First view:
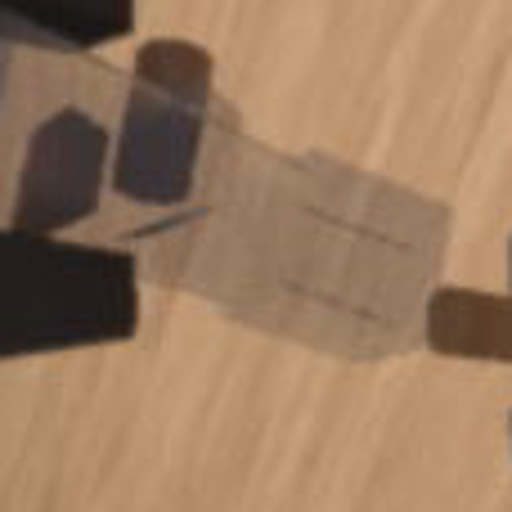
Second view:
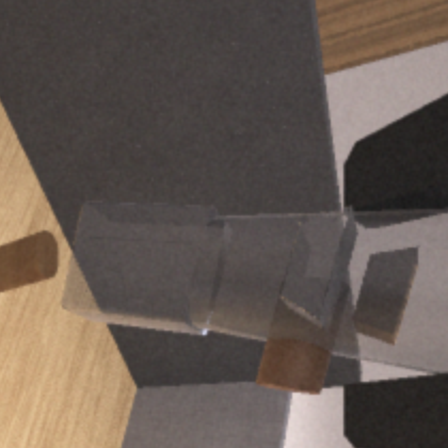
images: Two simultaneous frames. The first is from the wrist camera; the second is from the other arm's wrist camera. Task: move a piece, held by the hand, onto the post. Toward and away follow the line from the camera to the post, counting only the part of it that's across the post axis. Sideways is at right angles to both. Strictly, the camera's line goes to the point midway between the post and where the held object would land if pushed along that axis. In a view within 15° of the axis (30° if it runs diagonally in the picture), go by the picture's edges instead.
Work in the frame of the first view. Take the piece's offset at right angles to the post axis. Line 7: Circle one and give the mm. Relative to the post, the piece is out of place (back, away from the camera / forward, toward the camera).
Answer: Back, away from the camera, 1.3 mm
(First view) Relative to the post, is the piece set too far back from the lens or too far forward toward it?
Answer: Too far back from the lens, 1.3 mm.
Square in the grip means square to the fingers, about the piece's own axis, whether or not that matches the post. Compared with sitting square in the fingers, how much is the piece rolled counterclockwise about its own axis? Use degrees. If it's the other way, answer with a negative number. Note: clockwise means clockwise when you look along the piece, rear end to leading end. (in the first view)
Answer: 2.0
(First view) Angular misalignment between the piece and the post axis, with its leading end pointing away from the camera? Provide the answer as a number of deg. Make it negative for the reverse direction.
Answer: -19.0
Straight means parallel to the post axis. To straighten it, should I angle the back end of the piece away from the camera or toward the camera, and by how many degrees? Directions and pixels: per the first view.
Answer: Toward the camera, 19.0 degrees
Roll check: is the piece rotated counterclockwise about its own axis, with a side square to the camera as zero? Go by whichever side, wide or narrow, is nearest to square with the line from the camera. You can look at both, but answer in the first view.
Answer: Yes
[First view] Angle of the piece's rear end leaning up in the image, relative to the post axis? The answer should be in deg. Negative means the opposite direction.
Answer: 9.7
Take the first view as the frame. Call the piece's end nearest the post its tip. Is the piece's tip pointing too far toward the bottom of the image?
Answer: Yes
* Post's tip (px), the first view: x=447, y=320
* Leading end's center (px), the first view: x=402, y=287
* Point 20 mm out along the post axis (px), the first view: x=301, y=299
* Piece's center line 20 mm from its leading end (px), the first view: x=205, y=211
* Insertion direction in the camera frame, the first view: [0.76, -0.02, 0.65]
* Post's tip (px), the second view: x=47, y=254
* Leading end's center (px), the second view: x=86, y=264
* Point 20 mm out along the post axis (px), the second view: x=196, y=207
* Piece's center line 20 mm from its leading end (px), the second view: x=262, y=278
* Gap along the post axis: 5.4 mm
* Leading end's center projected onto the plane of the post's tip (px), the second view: x=51, y=274
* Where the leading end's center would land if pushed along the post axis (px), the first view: x=439, y=294
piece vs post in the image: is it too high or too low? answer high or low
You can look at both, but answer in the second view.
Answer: low
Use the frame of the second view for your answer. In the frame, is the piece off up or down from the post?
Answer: down
